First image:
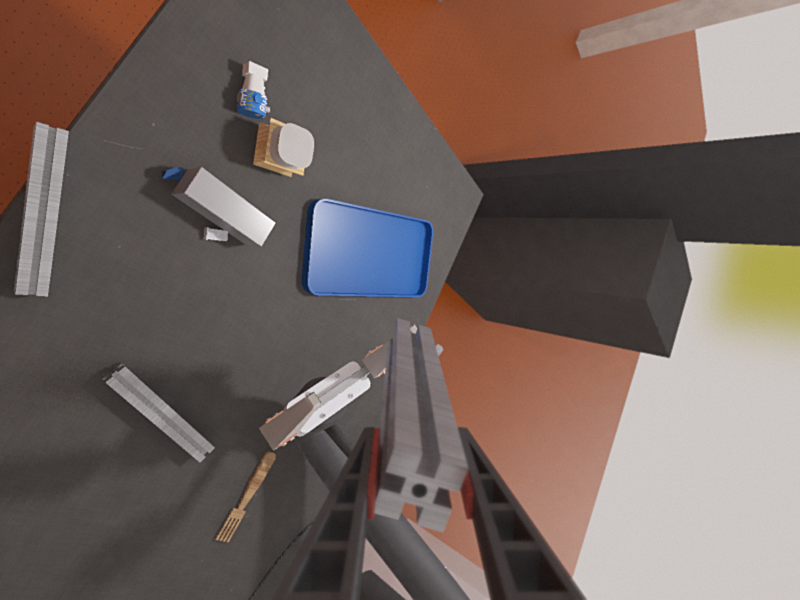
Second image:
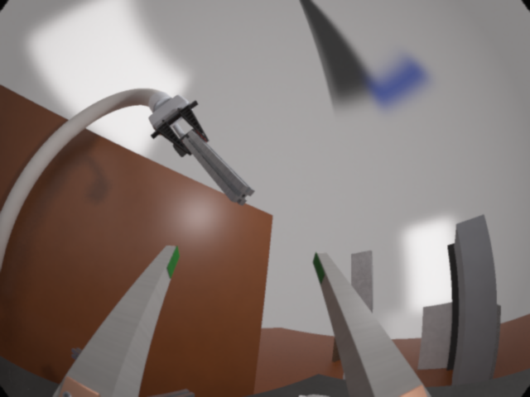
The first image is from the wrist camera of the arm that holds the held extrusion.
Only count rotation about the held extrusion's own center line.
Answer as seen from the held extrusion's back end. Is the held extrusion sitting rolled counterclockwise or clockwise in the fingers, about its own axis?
Clockwise
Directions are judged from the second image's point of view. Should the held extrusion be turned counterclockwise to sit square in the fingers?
No
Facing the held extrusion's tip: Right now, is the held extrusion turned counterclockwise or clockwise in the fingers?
Counterclockwise
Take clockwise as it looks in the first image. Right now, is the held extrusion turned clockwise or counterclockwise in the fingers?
Clockwise
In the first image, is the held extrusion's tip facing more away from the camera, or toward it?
Away
